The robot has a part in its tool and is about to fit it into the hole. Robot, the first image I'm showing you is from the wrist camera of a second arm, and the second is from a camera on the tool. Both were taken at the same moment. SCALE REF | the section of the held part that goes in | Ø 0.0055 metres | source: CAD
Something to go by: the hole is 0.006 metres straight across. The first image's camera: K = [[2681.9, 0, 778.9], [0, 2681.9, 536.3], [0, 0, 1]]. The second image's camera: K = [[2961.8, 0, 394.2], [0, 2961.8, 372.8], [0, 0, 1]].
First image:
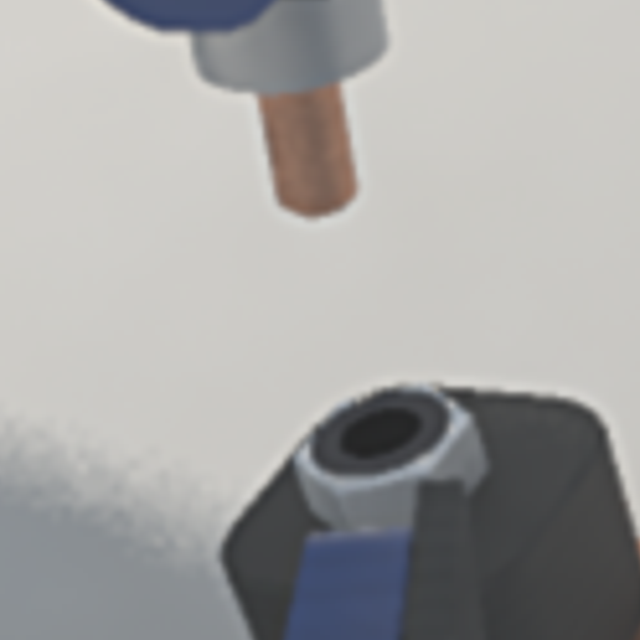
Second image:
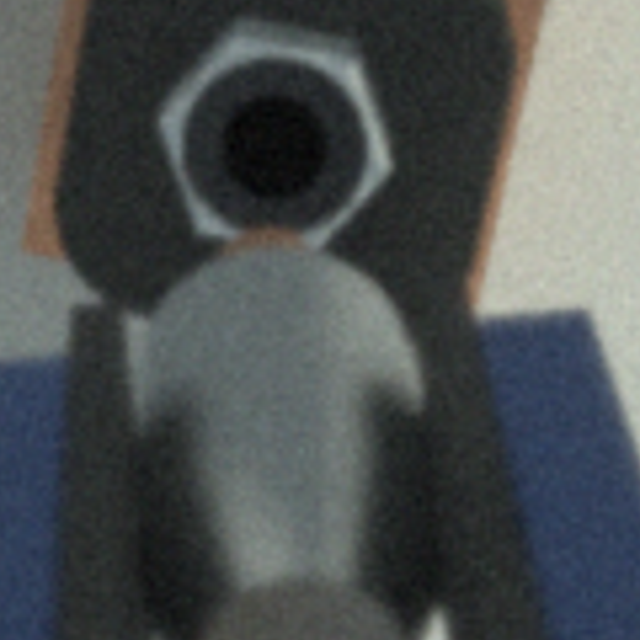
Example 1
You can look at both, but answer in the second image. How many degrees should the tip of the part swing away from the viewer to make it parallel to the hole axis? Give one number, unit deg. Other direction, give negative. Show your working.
If it were straight, the part would be seen about 17° from end-on
It's seen about 24° from end-on
Its rear end leans 24 - 17 = 7° away from the viewer, so its tip points toward the viewer
So: +7
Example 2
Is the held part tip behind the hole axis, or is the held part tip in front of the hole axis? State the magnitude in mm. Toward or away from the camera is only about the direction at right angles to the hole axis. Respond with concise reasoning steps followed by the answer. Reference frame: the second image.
The second image: tip at [265, 272], hole at [274, 148]
The first image: tip at [319, 204], hole at [380, 433]
Let g be the gap along the axis, d the offset away from the second image's camera, and s the offset to the right in the second image
s ≈ 0.3 mm
In the second image it looks 6.1 mm out along the axis: 0.26 g + 0.97 d = 6.1
In the first image it looks 15.5 mm out along the axis: 0.85 g - 0.31 d + 0.43 s = 15.5
Solving: g = 18.6 mm, d = 1.3 mm
So: Behind, 1.3 mm
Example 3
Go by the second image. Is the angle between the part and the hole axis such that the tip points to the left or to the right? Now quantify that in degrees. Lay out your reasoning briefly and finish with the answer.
Tip at [265, 272]
30 mm back along its center line: [293, 580]
If it were straight, that would be at [241, 497]
The difference has a component of 62.1 px to the right
At about 25.06 px/mm, that's 62.1 / 25.06 = 2.5 mm
Its rear end leans asin(2.5 / 30) = 5° that way, so its tip points to the left
So: Left, 5°
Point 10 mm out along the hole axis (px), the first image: [339, 315]
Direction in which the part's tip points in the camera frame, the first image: [0.06, 0.82, 0.58]
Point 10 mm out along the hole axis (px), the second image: [268, 198]
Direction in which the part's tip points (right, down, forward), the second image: [-0.08, -0.44, 0.89]
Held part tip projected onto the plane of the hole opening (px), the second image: [277, 171]
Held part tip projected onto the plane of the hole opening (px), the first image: [398, 431]
